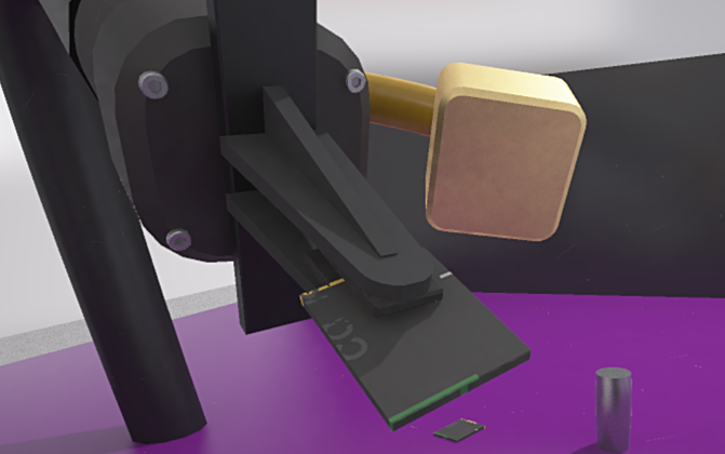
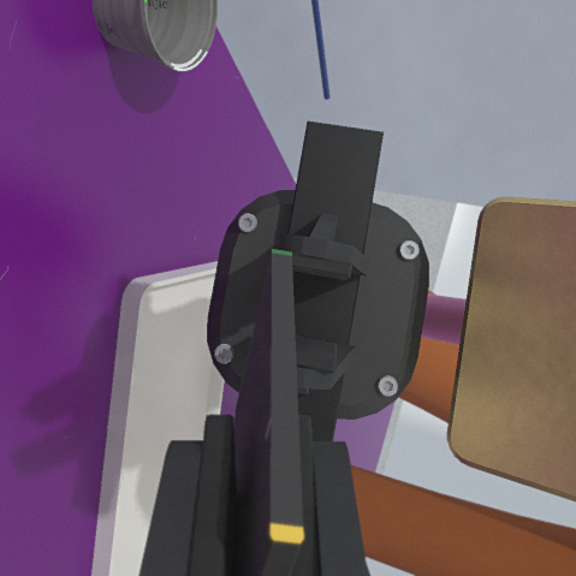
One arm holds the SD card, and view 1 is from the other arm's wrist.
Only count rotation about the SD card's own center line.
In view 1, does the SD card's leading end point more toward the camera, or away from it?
Toward
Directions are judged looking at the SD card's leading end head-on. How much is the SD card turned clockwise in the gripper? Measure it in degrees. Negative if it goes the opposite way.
-11
